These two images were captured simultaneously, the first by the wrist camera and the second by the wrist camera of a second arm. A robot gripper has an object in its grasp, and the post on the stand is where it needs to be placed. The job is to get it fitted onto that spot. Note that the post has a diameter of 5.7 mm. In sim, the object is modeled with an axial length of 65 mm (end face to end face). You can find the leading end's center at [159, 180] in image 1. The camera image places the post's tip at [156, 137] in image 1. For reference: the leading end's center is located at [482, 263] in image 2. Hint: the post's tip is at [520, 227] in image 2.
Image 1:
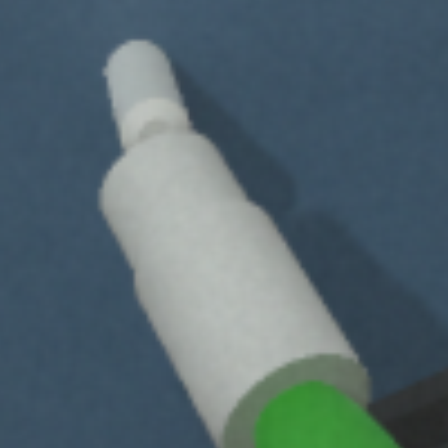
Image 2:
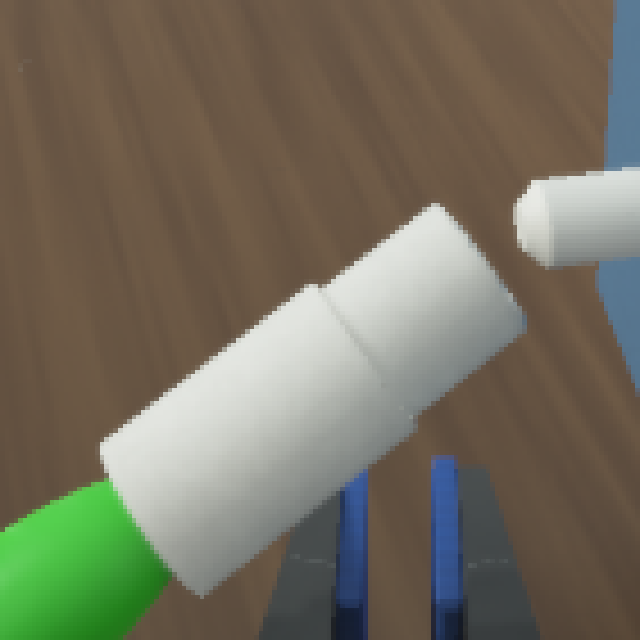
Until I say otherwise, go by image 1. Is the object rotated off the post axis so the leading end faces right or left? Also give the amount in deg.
10.3 degrees left
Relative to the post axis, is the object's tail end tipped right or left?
right
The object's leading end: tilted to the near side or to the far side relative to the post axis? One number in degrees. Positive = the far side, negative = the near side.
-28.1
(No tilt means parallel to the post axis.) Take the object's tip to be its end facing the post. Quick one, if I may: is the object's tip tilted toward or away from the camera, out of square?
Toward
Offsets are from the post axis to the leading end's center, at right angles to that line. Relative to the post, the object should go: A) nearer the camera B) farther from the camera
A
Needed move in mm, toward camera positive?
2.7 mm
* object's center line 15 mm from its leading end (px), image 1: [234, 309]
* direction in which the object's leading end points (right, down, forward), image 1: [-0.46, -0.47, 0.75]
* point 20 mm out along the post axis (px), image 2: [211, 267]
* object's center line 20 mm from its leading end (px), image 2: [232, 456]
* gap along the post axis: 2.5 mm
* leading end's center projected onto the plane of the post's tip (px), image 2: [519, 259]
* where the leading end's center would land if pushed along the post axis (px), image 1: [157, 171]
